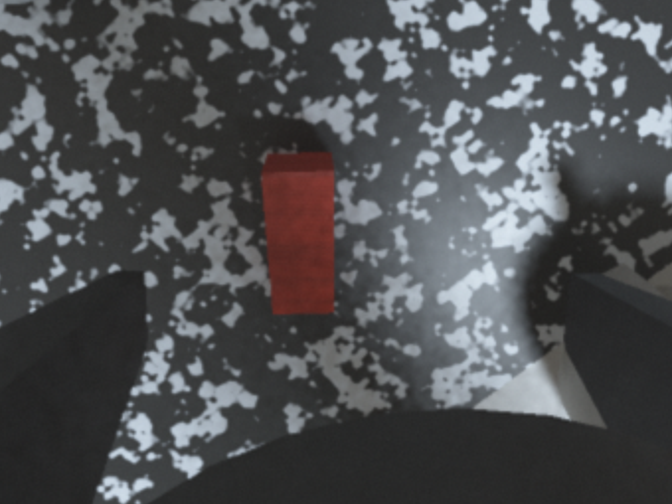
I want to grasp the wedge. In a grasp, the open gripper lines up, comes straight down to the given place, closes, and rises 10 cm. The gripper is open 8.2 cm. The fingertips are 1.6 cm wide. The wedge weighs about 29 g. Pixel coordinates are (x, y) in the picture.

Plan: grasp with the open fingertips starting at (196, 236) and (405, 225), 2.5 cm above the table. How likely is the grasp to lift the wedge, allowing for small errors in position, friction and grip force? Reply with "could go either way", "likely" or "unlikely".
unlikely
